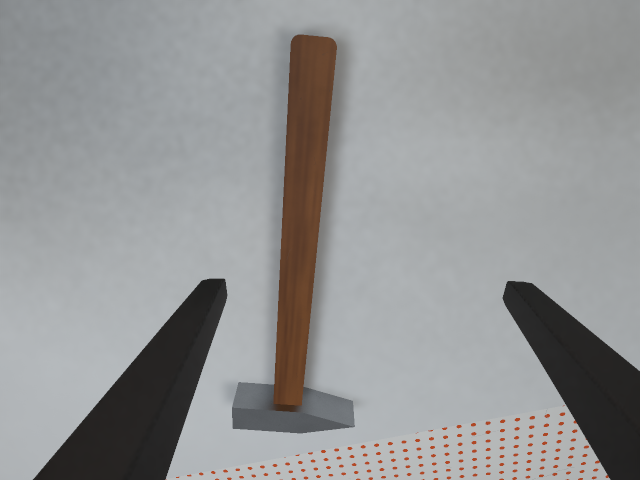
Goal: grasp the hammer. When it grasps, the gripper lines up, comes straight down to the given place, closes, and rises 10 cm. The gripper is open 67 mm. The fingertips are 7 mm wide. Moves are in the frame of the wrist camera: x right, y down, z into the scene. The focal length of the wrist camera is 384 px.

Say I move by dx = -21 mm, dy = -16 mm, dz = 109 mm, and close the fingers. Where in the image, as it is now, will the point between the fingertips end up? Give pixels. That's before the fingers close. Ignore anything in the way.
(301, 232)

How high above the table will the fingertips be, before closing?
11 mm

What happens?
It swings in the fingers, since they grip too far from its center of mass.

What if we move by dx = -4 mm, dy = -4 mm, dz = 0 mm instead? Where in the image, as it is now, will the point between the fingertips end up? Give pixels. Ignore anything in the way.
(347, 271)

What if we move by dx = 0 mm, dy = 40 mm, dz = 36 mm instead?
(352, 393)
